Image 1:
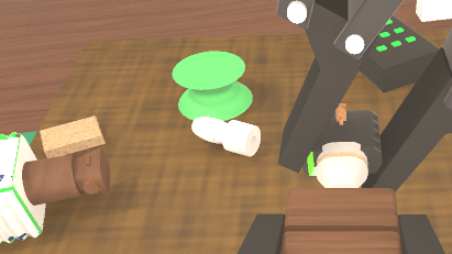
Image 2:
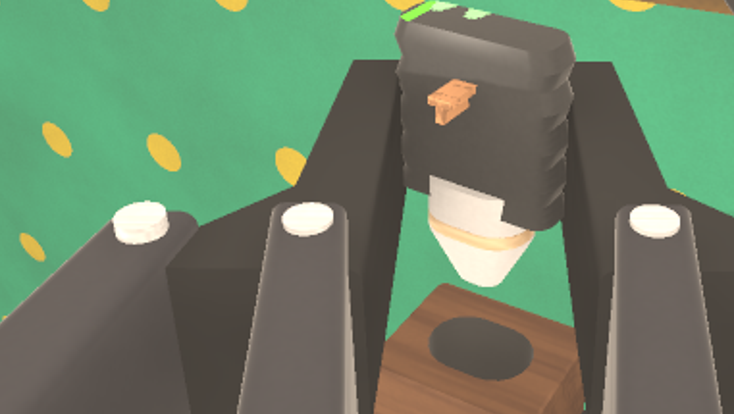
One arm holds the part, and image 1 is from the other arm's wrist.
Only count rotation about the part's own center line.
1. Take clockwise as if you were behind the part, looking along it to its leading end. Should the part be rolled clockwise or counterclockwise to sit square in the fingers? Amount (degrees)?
31.6 degrees counterclockwise
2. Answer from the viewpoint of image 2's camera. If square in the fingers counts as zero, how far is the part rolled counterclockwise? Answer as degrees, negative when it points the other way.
-31.6
